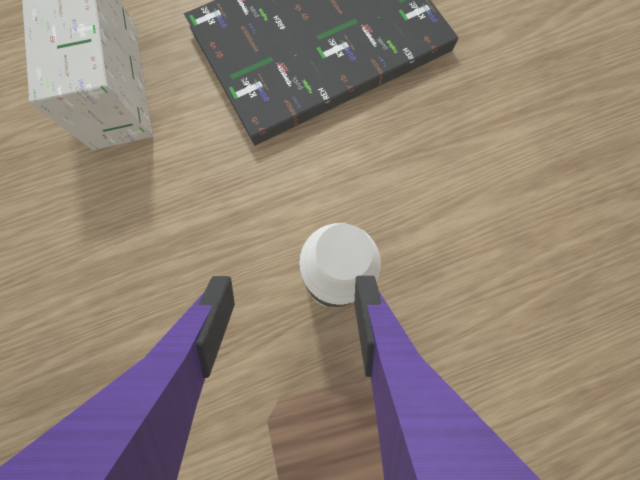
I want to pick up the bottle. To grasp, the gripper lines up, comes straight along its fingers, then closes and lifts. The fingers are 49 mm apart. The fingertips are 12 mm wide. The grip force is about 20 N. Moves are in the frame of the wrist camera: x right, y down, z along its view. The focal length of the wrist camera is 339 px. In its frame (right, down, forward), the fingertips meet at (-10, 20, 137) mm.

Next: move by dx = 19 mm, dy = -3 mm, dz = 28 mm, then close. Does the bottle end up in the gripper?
No.

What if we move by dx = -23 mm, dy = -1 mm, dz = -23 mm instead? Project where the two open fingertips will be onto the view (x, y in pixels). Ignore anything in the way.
(146, 296) and (292, 296)

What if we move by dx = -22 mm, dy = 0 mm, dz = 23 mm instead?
(198, 283) and (302, 283)

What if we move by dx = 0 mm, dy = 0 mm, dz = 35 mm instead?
(251, 280) and (347, 280)

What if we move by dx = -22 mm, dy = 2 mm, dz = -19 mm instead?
(156, 305) and (297, 304)

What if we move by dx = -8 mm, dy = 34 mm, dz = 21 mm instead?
(227, 357) and (332, 357)

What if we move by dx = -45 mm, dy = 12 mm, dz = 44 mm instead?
(169, 300) and (261, 300)

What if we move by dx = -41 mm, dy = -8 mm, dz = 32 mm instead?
(168, 265) and (266, 264)
